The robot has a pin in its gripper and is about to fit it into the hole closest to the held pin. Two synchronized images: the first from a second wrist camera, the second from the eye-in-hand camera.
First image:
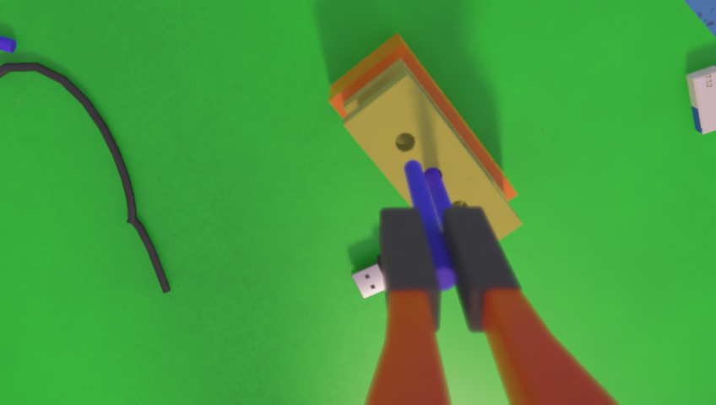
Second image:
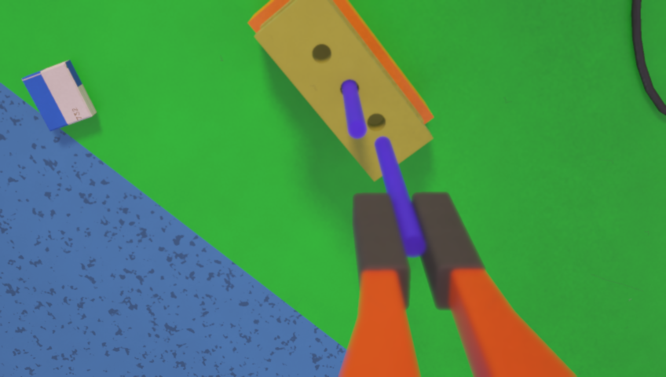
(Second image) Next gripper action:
It's lined up and straight, so push it straight in.
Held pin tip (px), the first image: (412, 168)
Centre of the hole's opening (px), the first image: (405, 142)
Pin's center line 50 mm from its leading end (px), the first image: (434, 245)
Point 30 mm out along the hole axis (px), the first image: (414, 175)
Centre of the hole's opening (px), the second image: (376, 122)
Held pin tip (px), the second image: (382, 144)
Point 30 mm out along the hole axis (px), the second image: (385, 151)
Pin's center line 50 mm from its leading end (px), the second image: (404, 215)
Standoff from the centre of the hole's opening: 23.6 mm
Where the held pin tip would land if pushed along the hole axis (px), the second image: (376, 121)
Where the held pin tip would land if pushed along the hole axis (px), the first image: (405, 142)
